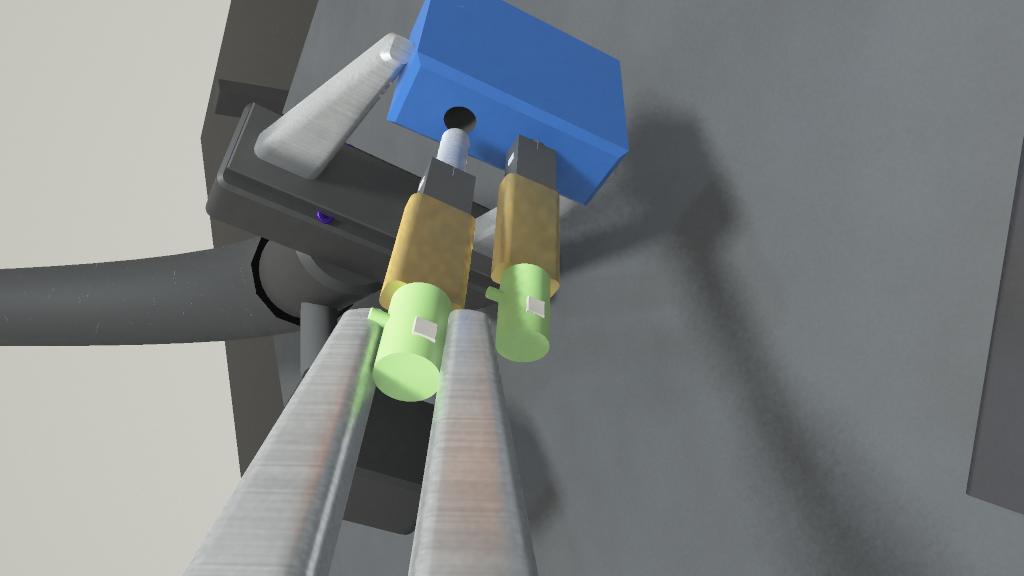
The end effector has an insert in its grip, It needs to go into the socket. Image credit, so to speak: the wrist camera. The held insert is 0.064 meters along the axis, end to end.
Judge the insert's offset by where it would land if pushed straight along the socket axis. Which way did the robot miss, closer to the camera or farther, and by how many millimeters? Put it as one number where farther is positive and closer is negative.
+2.1 mm
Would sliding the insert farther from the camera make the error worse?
Yes
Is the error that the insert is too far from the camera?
Yes
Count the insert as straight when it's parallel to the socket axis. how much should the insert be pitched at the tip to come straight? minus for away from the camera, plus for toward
+10°
